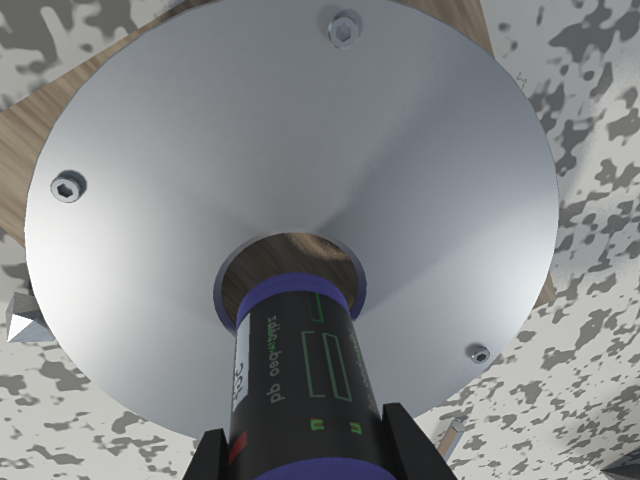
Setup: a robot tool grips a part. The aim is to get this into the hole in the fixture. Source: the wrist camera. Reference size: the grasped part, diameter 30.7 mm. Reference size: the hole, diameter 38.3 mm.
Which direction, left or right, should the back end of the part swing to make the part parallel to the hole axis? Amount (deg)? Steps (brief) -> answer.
Leading end at x=292, y=314
30 mm back along its center line: x=302, y=401
If it were straight, that would be at x=302, y=401
The difference has a component of 0.0 px right
At about 4.6 px/mm, that's 0.0 / 4.6 = 0.0 mm
Its back end leans asin(0.0 / 30) = 0° that way
Answer: 0 deg

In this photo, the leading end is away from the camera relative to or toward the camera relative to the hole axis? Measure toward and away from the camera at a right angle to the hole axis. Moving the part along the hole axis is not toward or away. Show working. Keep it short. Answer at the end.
Leading end at x=292, y=314, hole at x=291, y=296
Gap along the axis ≈ 1.0 mm
Pushed straight in, it lands at x=292, y=312
Its miss has a component of 15.9 px away from the camera
Scale that way ≈ 2.87 px/mm
Offset = 15.9 / 2.87 = 5.5 mm
Answer: Away

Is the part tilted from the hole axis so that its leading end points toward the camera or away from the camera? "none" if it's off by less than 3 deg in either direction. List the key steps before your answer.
If it were straight, the part would be seen about 39° from end-on
It's seen about 39° from end-on
Its back end leans 39 - 39 = 0°
Answer: none
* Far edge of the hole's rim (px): x=297, y=347
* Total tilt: 0 deg
